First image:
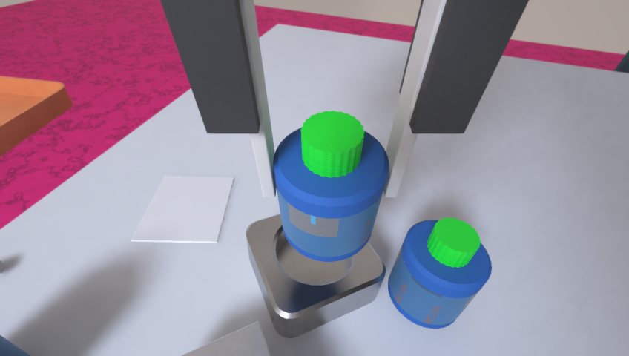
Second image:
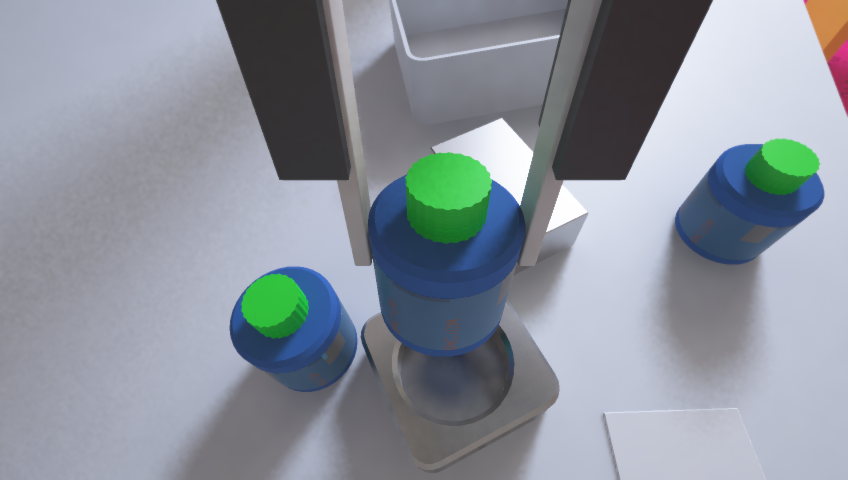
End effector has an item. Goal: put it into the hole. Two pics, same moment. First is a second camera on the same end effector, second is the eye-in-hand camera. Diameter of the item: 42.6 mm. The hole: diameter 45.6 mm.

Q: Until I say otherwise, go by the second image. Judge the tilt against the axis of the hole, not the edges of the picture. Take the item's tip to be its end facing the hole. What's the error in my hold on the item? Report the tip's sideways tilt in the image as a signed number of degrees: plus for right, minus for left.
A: -4°
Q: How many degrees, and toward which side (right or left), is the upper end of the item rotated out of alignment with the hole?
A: 4° to the right
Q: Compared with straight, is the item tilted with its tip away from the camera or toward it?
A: It's tilted with its tip toward the camera.
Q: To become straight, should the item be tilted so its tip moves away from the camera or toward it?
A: It should be tilted so its tip moves away from the camera.
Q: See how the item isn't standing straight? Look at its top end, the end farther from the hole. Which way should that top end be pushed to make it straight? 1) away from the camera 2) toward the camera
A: 2
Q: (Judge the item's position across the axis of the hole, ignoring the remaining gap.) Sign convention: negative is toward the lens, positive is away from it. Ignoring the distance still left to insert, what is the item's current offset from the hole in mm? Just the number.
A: 10.9
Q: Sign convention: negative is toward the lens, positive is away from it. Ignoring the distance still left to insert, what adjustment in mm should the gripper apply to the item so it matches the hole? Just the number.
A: -10.9
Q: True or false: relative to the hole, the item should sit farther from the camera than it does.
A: False
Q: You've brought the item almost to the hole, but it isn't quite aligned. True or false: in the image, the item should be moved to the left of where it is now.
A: False
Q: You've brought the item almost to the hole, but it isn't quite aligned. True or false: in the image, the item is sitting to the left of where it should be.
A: True
